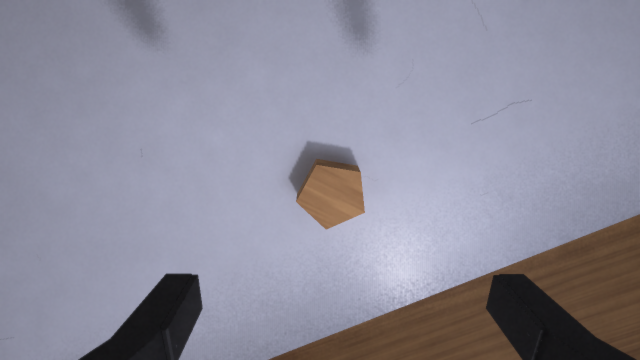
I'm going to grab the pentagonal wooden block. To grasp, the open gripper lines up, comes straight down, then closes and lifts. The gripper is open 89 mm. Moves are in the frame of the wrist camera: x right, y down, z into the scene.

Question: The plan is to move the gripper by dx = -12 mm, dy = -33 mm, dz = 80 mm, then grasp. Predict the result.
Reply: It's held firmly, and lifts cleanly.

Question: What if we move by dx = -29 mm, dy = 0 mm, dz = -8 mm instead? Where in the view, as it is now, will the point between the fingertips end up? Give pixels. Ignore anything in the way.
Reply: (247, 301)

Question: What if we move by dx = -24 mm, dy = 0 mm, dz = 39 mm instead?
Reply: (283, 259)
